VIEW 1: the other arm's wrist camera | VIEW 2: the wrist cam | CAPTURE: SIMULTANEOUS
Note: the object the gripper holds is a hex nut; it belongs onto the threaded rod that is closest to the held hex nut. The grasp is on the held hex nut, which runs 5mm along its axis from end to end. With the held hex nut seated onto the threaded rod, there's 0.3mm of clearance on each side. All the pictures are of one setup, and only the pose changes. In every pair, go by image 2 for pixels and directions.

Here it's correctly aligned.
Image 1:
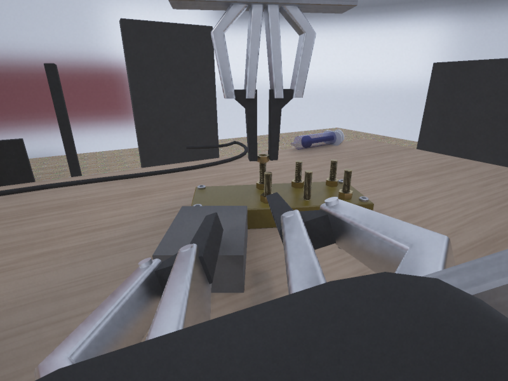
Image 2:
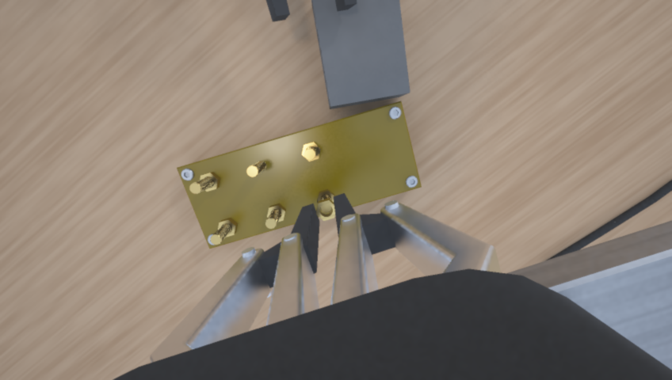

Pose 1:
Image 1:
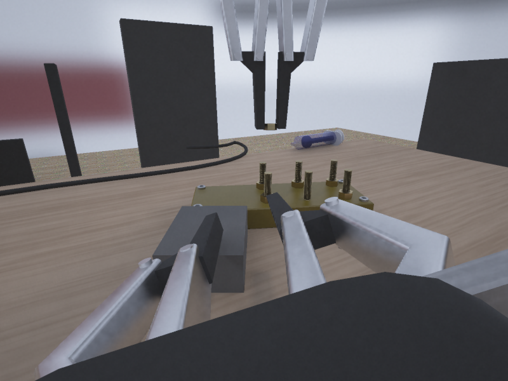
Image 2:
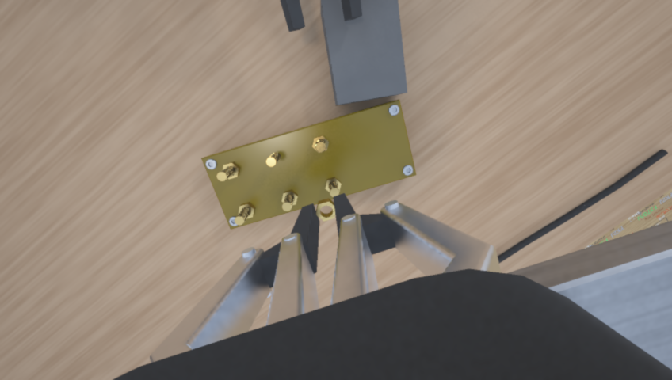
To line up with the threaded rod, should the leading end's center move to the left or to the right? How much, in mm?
6 mm right
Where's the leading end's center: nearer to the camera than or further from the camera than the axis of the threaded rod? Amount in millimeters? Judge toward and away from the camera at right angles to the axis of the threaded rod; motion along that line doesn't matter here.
0 mm
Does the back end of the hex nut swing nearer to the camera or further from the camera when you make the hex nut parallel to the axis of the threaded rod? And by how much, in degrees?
5° nearer
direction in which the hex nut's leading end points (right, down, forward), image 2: [-0.07, -0.32, 0.94]

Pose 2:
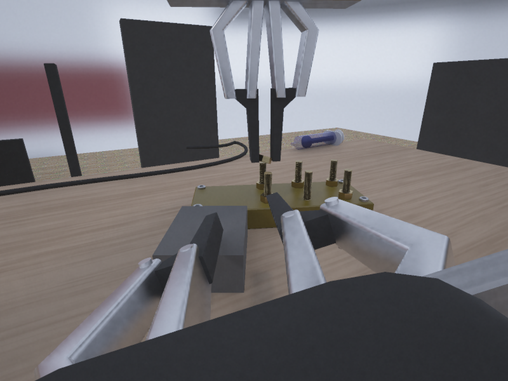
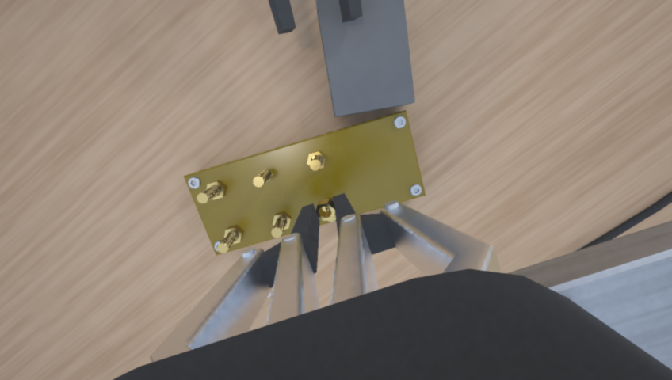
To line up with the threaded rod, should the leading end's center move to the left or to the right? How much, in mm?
2 mm right
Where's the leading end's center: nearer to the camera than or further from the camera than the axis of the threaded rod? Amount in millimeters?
6 mm nearer
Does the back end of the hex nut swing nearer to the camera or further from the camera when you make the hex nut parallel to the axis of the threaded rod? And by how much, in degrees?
15° nearer
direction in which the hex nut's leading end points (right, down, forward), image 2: [0.21, -0.45, 0.87]

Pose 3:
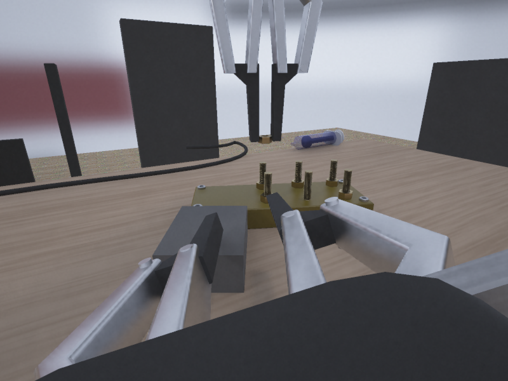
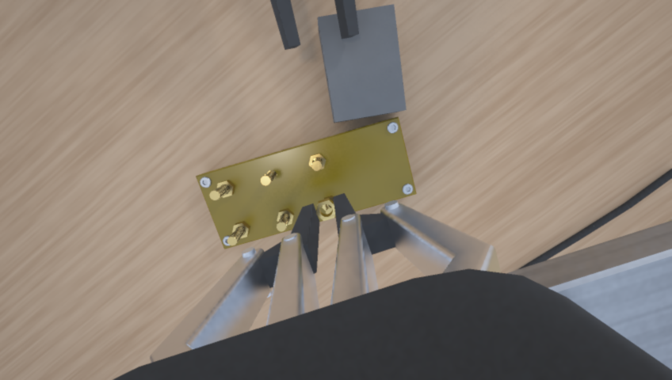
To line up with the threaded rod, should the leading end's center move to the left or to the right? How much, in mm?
2 mm right
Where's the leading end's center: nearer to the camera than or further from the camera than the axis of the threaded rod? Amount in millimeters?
8 mm nearer
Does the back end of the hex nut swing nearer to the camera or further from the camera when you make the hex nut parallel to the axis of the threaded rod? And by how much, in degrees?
0°
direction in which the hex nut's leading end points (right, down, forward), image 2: [-0.04, -0.19, 0.98]

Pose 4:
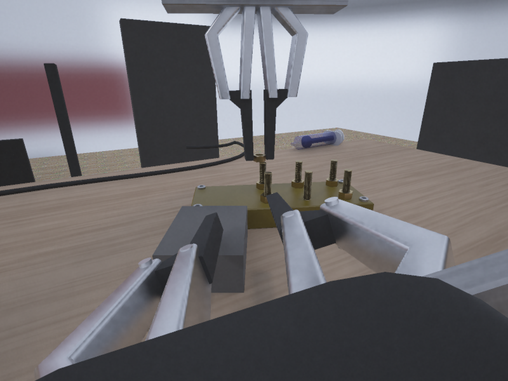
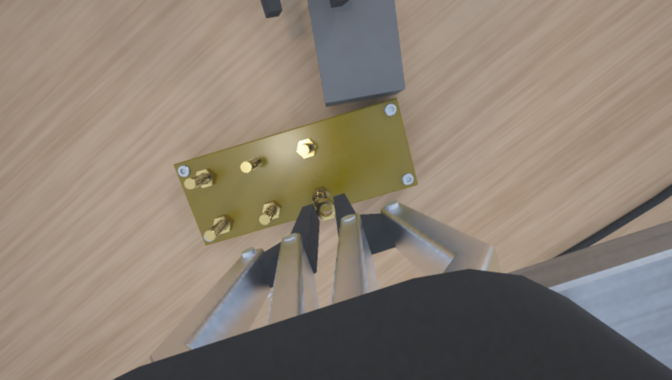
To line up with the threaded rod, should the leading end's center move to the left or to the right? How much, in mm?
3 mm left
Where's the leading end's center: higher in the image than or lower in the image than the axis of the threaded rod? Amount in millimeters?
2 mm lower
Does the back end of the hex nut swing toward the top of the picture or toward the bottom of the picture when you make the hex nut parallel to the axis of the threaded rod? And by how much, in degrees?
1° down
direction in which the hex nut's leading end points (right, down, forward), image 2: [0.01, -0.17, 0.99]

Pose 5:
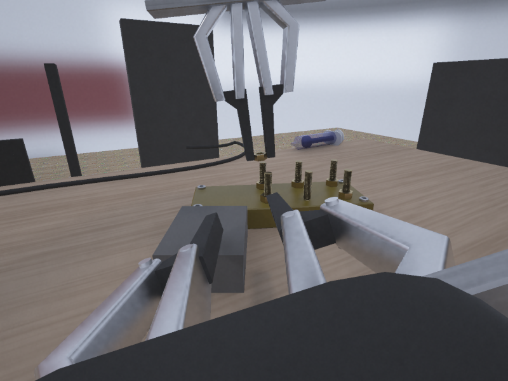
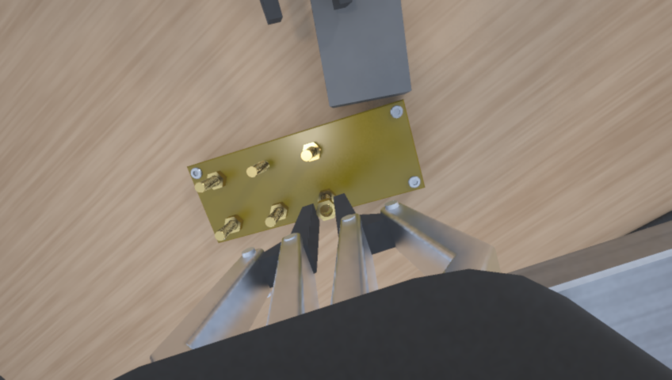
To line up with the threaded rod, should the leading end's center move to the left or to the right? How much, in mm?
1 mm left
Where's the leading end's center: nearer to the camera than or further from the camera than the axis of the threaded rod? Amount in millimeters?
1 mm nearer
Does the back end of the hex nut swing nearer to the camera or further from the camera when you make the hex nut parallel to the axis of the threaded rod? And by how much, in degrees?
4° further
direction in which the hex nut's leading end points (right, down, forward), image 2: [-0.04, -0.19, 0.98]
